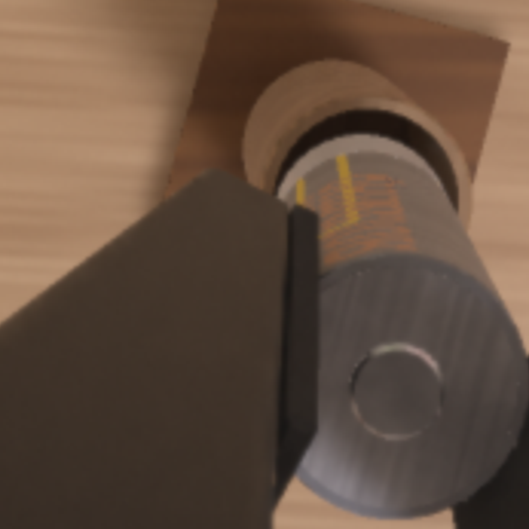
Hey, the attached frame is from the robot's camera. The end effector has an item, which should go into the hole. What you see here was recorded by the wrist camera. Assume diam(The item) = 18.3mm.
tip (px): (361, 222)
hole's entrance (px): (366, 201)
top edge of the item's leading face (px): (361, 134)
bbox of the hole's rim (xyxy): [273, 108, 458, 294]
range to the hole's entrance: 19.5 cm
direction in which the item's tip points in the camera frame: [-0.03, -0.02, 1.00]
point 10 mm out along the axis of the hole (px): (376, 217)

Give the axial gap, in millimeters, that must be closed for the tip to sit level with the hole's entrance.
Hard to tell when looking along the axis: probably 0 to 17 mm. A look from the side would help.
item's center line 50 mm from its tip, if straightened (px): (429, 337)
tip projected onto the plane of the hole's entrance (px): (355, 213)

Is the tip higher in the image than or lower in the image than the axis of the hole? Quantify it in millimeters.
lower, 1 mm

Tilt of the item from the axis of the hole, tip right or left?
right

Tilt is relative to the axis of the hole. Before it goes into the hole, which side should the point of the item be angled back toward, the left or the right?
It should be angled back toward the left.

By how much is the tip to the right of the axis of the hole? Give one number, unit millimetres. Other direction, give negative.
-1

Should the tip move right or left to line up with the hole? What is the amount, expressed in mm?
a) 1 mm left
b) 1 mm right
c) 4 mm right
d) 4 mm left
b
